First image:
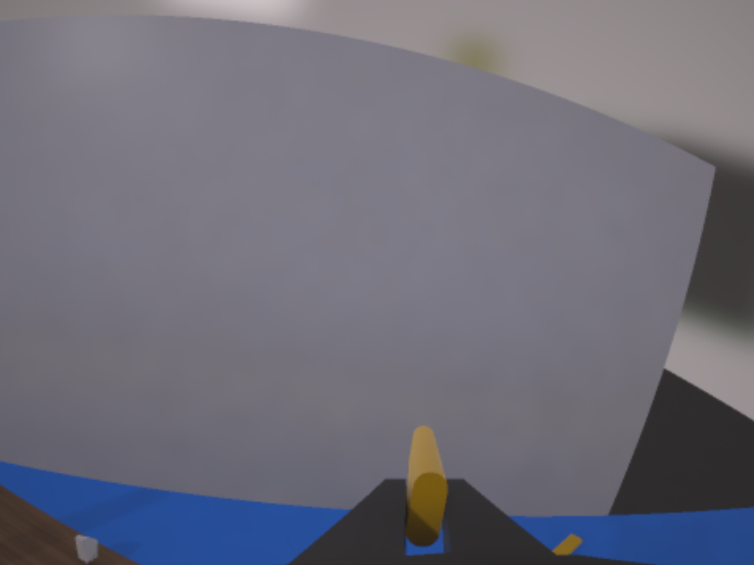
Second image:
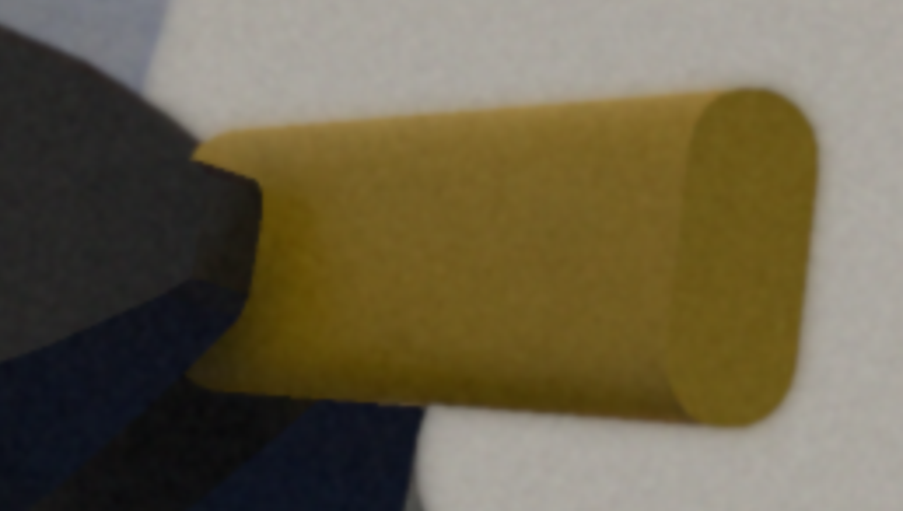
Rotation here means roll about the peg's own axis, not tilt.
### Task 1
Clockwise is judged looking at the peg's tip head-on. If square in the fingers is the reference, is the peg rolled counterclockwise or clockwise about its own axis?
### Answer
counterclockwise
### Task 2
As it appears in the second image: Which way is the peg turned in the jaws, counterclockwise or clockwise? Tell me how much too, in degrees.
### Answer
counterclockwise, 9°
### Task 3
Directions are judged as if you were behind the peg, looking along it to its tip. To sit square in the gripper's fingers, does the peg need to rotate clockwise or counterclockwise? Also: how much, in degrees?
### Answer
counterclockwise, 9°
